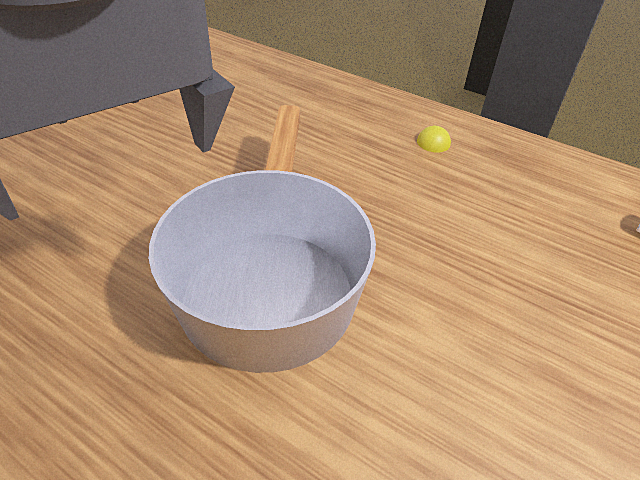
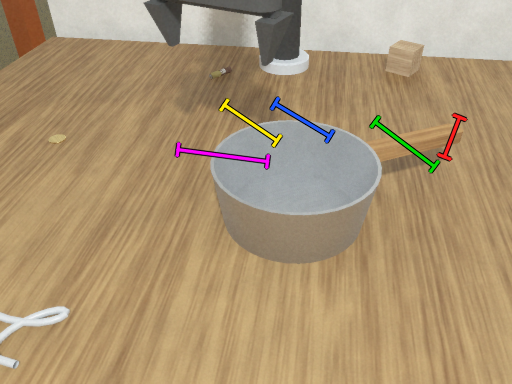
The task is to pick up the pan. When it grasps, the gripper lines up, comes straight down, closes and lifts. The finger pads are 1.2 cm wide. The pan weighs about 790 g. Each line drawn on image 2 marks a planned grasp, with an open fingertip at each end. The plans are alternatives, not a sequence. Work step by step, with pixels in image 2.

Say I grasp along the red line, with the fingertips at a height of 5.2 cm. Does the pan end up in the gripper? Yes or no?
Open fingertips: [444, 156] and [459, 117]
Way in: clear.
The fingers overlap it by 1.3 cm from their tips.
They meet a corner or a slope.
That's too steep for friction to hold.
Answer: No

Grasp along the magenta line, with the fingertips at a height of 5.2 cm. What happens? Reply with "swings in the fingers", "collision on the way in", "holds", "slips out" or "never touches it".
Open fingertips: [178, 149] and [267, 161]
Way in: clear.
The fingers overlap it by 1.7 cm from their tips.
Width at the pads: 1.0 cm
Once gripped, the pads press on it about 10° from head-on.
Weight: about 790 g
Center of mass: [298, 194], 8.6 cm horizontally from the middle of where it's gripped
That's more twist than the pads can resist.
Answer: swings in the fingers
